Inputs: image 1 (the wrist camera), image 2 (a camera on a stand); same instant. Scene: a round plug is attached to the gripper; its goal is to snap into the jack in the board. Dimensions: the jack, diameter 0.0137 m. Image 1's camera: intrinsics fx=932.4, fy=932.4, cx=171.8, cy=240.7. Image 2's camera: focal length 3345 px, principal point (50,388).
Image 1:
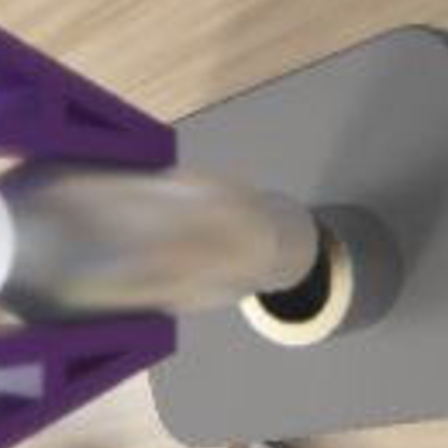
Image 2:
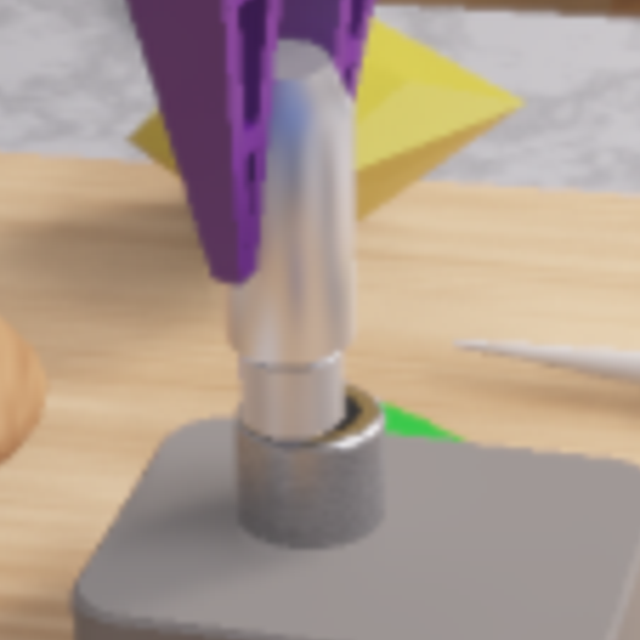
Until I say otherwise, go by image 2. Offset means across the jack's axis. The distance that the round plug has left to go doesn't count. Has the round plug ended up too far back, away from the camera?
No
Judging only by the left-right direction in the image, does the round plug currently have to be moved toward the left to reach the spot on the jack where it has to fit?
No
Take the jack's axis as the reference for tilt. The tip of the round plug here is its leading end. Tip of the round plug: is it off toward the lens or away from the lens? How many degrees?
Away from the lens, 4°
